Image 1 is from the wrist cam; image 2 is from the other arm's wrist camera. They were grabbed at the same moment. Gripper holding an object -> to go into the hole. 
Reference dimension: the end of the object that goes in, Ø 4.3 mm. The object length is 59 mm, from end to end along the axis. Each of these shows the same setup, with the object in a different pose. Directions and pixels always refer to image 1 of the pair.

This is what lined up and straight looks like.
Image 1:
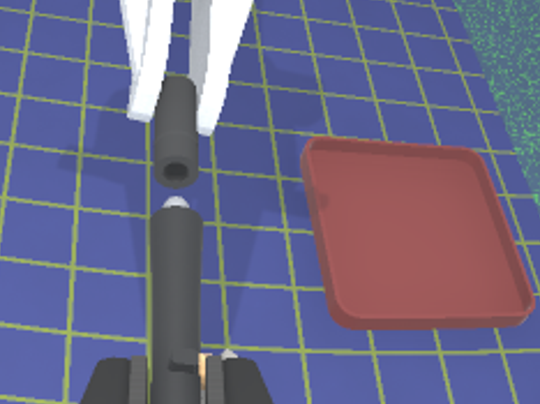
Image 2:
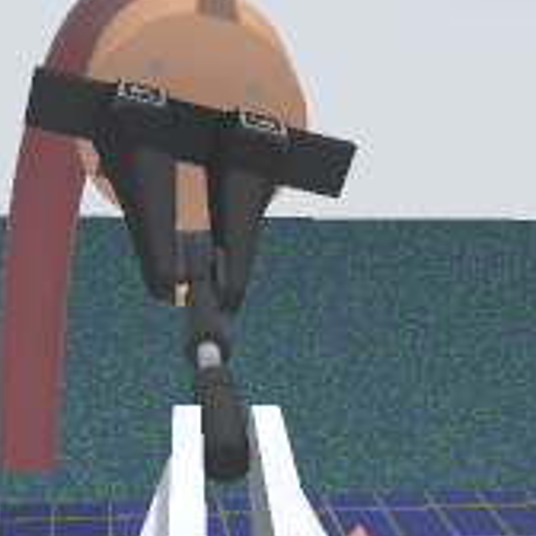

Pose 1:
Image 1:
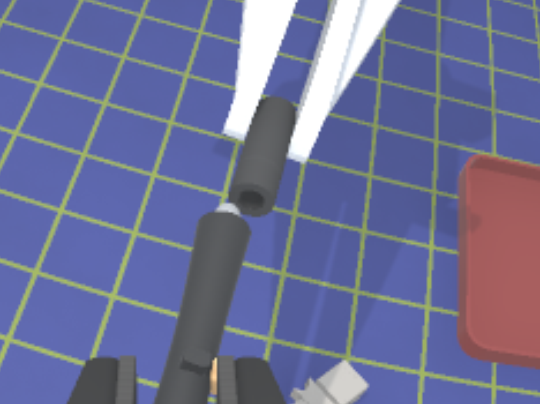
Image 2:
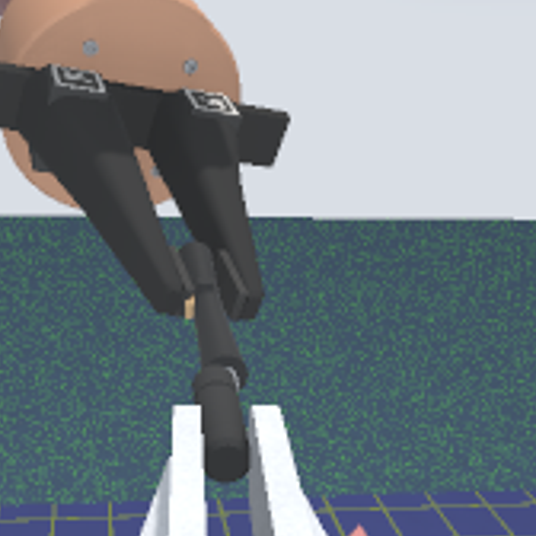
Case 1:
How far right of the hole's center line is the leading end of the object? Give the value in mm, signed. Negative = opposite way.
-3.1
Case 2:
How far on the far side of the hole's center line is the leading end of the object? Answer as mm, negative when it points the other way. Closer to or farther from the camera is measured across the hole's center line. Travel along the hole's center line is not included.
+2.1
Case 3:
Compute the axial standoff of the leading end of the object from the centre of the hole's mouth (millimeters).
1.7 mm

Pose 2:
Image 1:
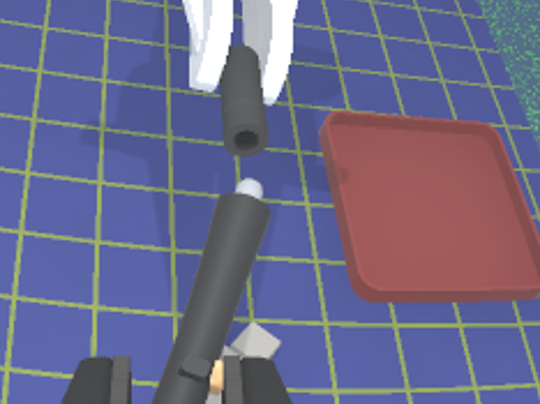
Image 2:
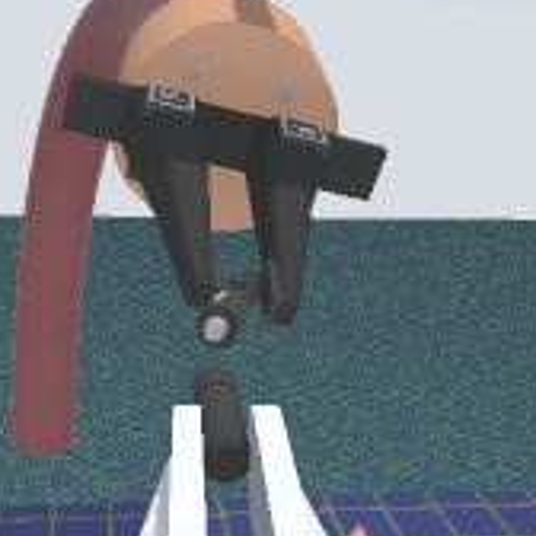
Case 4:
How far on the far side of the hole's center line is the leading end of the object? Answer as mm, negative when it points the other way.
-3.6
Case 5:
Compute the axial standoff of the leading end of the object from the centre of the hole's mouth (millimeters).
14.6 mm
